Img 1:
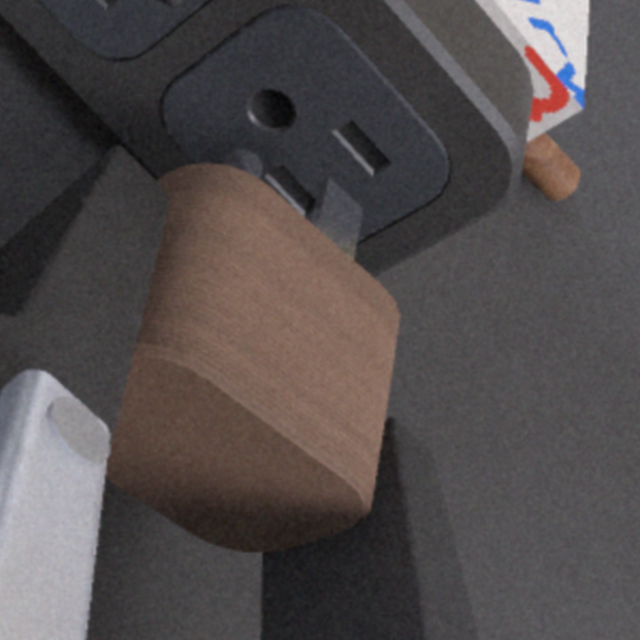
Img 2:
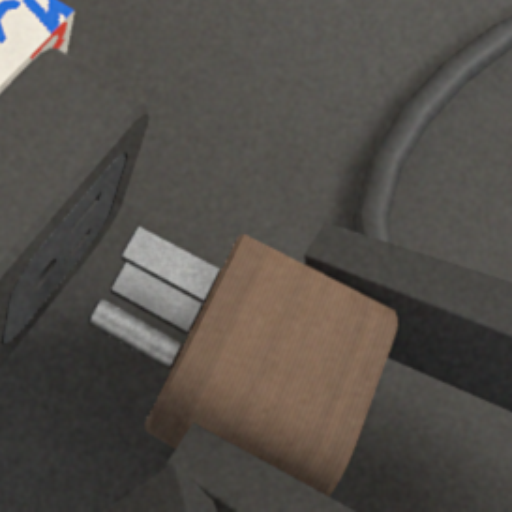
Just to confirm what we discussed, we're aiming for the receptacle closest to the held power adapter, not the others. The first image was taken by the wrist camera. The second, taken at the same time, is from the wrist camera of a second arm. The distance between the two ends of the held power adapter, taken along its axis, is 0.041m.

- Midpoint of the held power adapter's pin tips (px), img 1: (277, 191)
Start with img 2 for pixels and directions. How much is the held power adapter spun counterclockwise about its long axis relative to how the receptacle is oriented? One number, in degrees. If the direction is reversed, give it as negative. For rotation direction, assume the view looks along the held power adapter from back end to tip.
0
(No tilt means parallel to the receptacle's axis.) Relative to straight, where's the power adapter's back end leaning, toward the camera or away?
It's leaning away from the camera.
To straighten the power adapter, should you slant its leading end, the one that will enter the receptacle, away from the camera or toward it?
away
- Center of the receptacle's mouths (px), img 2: (64, 250)
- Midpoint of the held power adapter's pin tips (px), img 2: (109, 282)
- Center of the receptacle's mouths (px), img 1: (301, 142)
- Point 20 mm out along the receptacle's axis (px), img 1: (256, 236)
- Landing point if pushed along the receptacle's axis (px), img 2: (66, 251)
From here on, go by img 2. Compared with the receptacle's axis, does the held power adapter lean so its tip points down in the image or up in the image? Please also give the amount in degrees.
7° down
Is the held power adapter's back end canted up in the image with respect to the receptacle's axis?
Yes
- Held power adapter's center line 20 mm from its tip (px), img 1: (244, 308)
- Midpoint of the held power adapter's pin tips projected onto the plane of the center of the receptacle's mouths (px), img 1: (296, 152)
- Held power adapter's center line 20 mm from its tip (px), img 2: (219, 344)
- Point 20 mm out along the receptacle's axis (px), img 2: (165, 322)
